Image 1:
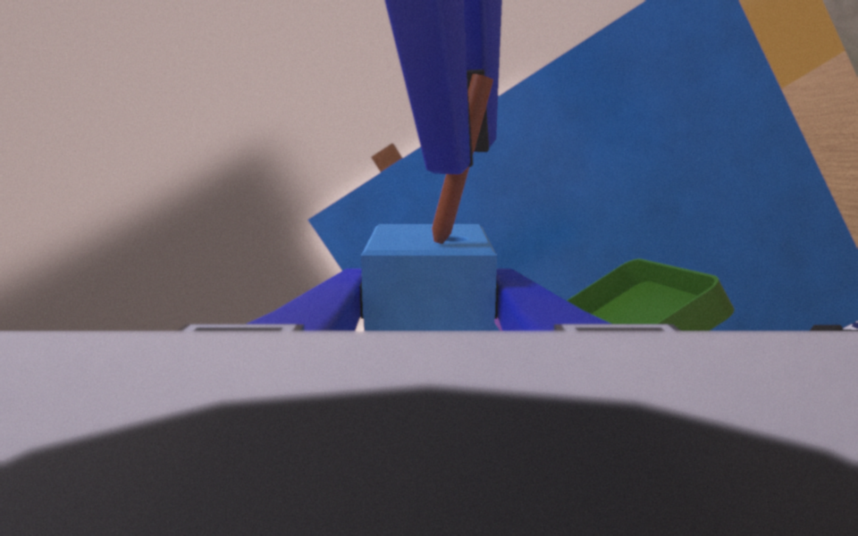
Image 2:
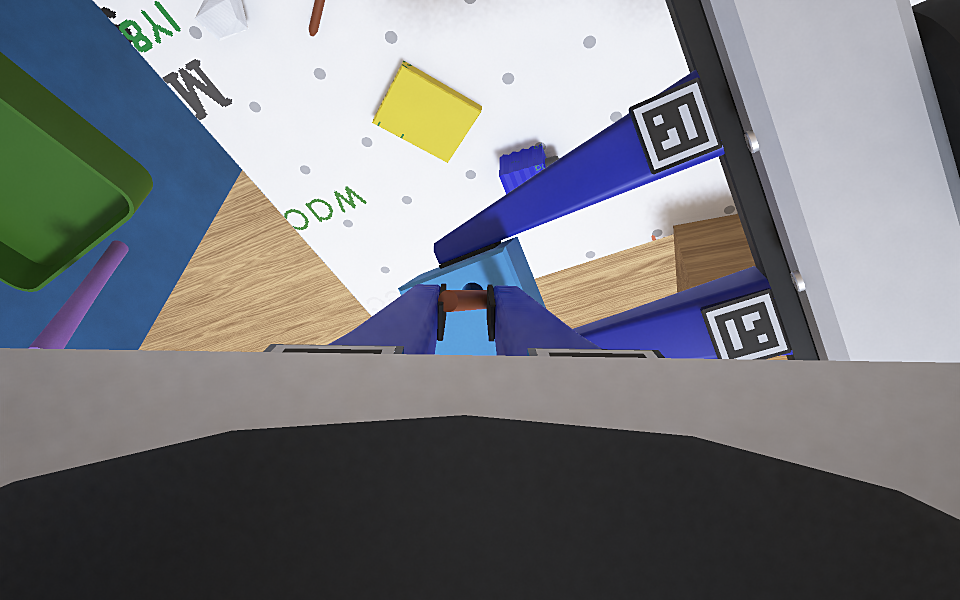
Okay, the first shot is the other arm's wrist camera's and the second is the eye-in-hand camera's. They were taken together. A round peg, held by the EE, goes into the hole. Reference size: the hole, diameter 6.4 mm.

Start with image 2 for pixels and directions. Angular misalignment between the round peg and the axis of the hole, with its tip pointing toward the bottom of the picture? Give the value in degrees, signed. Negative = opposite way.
13
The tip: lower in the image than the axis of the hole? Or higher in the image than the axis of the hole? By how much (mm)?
1 mm lower
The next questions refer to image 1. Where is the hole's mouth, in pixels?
(454, 238)
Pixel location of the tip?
(438, 242)
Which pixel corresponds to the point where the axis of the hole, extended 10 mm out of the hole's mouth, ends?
(454, 197)
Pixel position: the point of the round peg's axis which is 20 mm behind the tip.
(462, 155)
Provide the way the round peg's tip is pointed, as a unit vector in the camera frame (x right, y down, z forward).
[-0.25, 0.94, 0.21]
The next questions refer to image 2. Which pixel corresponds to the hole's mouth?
(472, 294)
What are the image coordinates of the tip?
(503, 298)
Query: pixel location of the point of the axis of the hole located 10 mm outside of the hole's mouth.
(463, 303)
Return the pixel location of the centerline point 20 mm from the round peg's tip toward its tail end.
(476, 299)
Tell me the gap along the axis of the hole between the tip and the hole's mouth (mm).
1
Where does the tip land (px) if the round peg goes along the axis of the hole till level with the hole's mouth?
(504, 298)
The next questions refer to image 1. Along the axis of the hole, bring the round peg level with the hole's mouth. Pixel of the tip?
(438, 245)
